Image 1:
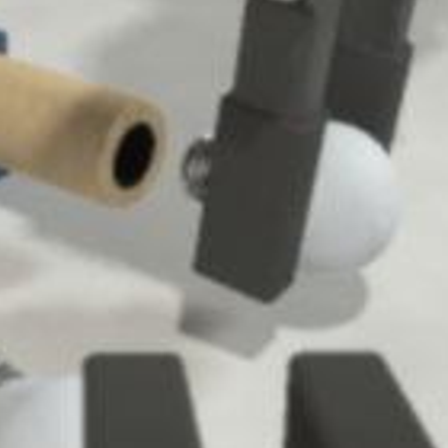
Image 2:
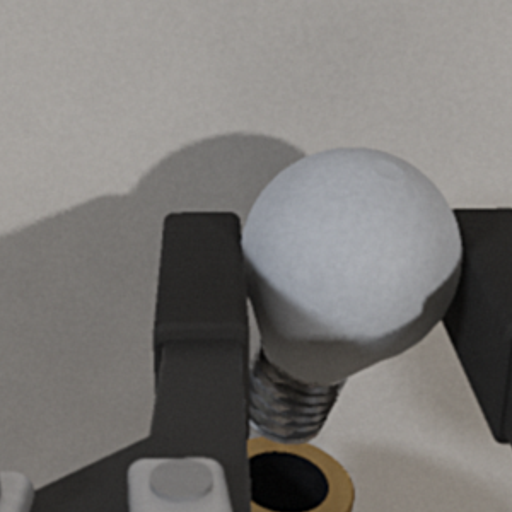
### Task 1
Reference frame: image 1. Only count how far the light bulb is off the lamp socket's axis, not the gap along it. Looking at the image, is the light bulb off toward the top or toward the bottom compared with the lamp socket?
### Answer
It's off toward the top of the image.

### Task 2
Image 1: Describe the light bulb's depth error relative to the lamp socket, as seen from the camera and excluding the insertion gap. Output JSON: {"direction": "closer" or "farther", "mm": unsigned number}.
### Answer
{"direction": "farther", "mm": 1}

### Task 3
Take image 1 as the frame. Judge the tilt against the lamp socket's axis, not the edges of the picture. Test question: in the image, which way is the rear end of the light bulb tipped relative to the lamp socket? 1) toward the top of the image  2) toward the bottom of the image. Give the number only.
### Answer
1

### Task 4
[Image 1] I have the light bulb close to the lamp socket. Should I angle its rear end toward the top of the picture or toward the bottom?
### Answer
Bottom

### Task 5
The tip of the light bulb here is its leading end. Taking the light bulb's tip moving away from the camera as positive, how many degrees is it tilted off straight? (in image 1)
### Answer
12°
